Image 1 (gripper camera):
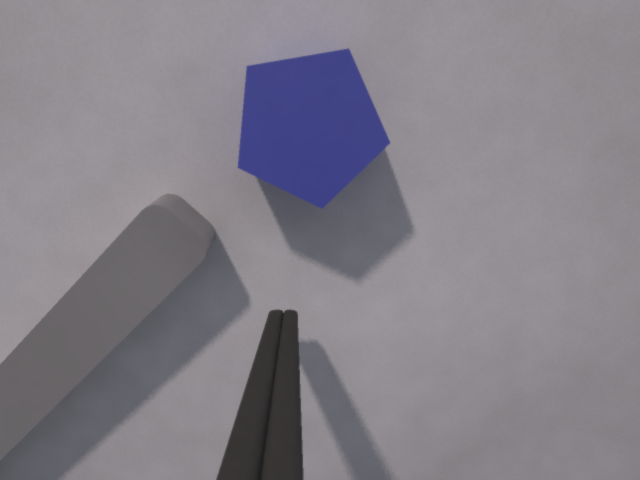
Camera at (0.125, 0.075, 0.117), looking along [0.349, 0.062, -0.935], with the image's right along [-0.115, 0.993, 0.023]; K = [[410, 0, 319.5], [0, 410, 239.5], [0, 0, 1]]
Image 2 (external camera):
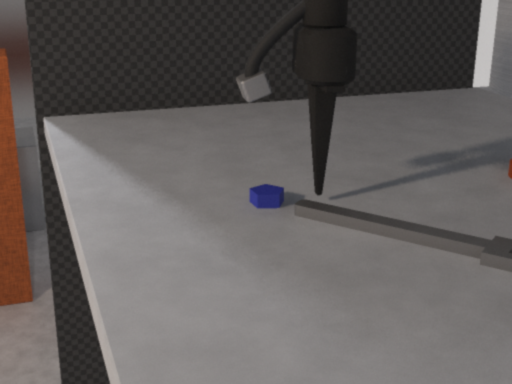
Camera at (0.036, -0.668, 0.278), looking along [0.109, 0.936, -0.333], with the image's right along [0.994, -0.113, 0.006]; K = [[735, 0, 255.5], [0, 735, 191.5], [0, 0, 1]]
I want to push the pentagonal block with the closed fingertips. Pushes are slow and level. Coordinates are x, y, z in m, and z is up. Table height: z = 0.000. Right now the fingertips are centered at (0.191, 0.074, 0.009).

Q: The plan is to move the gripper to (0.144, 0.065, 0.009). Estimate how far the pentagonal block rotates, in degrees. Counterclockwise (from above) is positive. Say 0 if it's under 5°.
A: -18

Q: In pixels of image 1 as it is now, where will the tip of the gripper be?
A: (262, 157)

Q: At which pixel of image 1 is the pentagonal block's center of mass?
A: (309, 126)

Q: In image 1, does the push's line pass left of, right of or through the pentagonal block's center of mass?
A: Left of it

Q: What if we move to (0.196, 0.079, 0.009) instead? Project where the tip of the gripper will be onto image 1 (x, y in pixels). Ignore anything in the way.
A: (296, 331)

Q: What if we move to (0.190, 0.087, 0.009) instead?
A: (325, 316)
